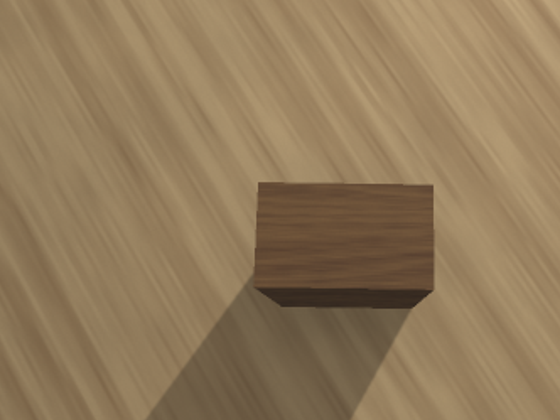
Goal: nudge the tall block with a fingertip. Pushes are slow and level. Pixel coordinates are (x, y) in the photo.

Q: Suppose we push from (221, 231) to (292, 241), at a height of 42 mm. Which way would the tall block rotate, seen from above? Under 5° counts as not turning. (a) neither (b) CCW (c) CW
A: a
